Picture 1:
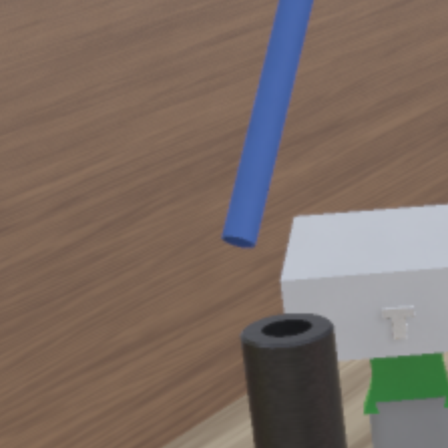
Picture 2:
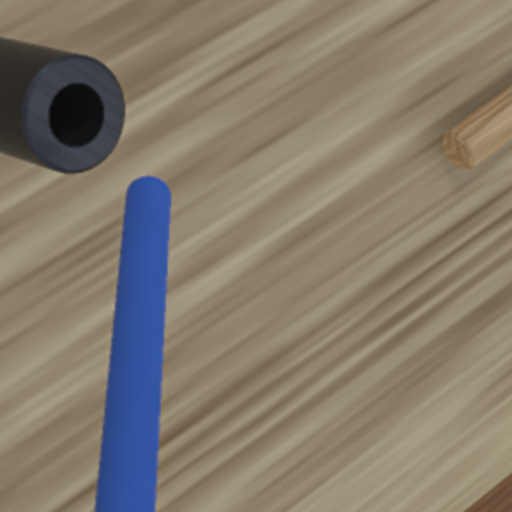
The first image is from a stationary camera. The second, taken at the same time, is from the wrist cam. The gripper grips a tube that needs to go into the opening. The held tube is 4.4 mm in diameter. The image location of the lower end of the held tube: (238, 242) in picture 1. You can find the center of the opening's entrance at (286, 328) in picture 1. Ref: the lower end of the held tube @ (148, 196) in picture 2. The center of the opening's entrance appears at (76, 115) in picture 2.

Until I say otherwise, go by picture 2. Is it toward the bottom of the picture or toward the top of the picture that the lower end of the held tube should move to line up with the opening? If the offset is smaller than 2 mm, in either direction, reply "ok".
up

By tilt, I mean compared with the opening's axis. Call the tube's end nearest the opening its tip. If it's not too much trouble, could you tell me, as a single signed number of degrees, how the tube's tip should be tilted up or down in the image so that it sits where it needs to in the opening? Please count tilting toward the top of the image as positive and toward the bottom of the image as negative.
-27°

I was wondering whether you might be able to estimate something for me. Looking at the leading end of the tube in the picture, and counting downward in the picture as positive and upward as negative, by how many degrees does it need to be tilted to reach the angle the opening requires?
+27°

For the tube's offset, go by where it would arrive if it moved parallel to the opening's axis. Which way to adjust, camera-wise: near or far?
Near.

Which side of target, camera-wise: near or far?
Far.

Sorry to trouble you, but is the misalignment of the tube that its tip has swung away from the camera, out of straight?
Yes

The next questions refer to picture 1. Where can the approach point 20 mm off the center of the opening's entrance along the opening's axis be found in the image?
(268, 176)

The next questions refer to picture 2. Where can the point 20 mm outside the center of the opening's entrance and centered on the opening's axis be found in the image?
(189, 146)

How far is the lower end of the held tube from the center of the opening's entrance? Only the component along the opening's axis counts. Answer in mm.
10.6 mm

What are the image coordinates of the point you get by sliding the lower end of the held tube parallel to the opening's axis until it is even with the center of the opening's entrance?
(92, 177)

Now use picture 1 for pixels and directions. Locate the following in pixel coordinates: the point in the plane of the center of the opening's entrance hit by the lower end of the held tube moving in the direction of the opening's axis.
(248, 320)
